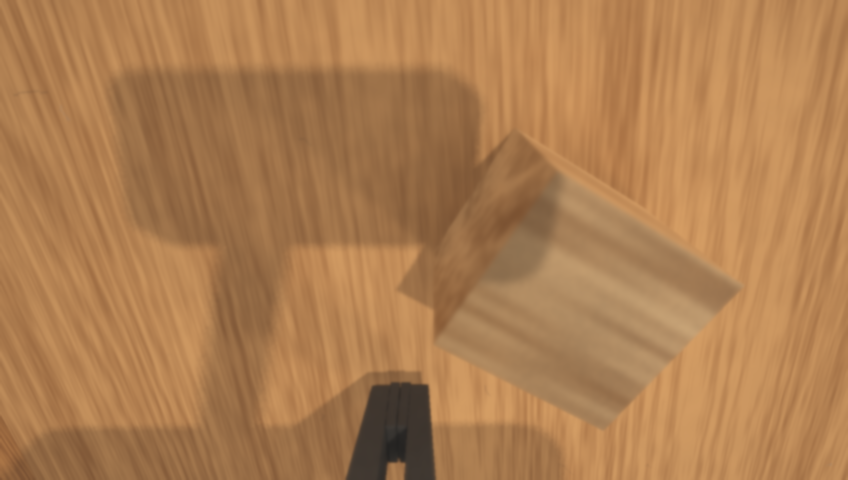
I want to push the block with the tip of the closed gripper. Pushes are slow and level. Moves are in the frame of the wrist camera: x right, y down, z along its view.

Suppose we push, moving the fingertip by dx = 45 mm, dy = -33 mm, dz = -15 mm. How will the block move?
It slides, and turns counterclockwise by about 45° (seen from above).
